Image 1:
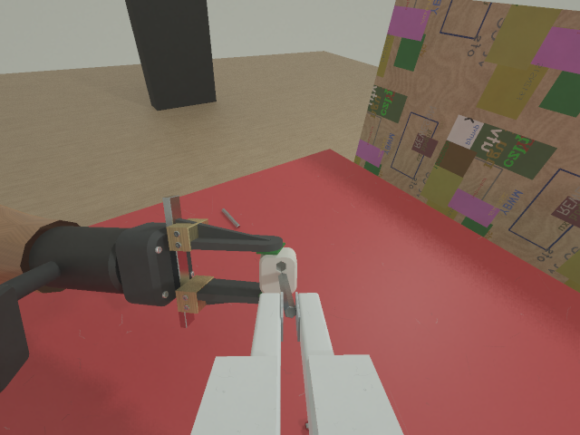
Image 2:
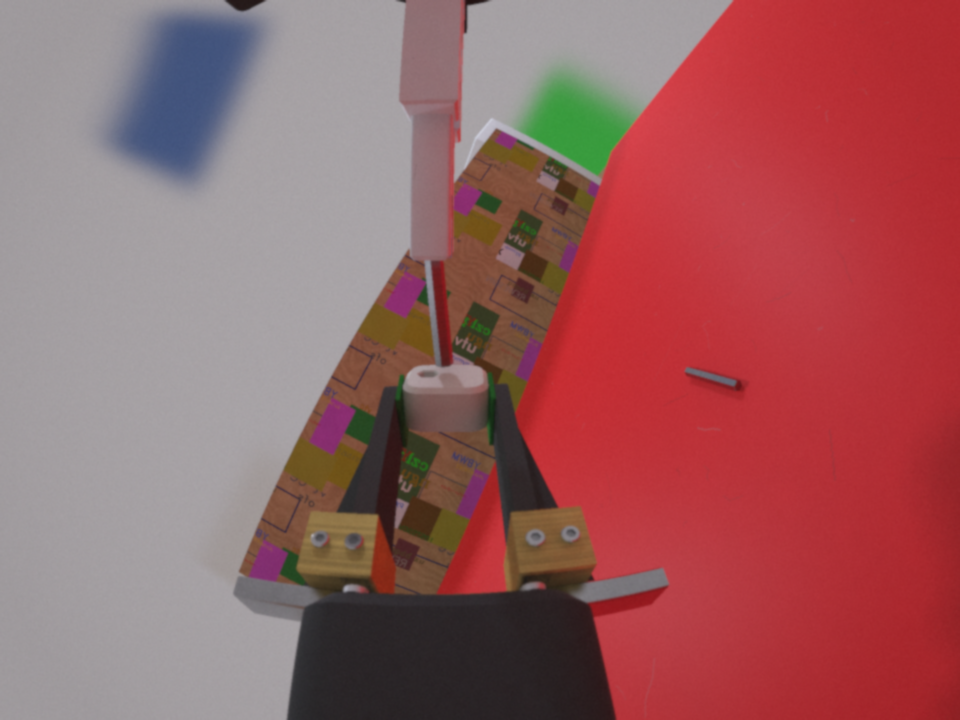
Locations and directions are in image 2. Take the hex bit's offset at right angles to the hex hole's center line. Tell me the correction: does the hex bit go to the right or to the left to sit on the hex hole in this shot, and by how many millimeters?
To the left, 6.2 millimeters

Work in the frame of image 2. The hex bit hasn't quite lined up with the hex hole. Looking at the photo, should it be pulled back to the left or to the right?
It should be pulled back to the left.

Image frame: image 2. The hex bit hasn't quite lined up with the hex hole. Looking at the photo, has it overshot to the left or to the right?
It has overshot to the right.

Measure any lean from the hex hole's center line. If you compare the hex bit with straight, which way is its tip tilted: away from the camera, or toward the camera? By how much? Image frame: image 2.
Toward the camera, 4.6 degrees

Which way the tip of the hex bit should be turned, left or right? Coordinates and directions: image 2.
It should be turned to the left.

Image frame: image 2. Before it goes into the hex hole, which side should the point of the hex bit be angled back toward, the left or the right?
It should be angled back toward the left.

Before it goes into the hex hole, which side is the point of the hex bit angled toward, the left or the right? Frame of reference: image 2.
It's angled toward the right.
